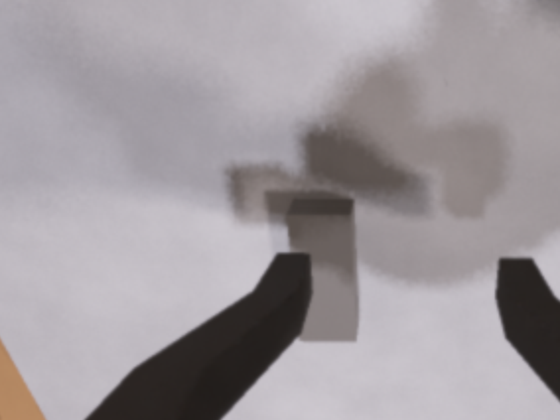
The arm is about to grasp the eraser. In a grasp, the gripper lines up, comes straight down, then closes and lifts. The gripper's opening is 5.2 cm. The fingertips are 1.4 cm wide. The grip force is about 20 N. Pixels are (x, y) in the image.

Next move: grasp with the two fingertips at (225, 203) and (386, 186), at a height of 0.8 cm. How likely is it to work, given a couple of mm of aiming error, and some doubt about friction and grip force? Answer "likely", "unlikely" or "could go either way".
could go either way
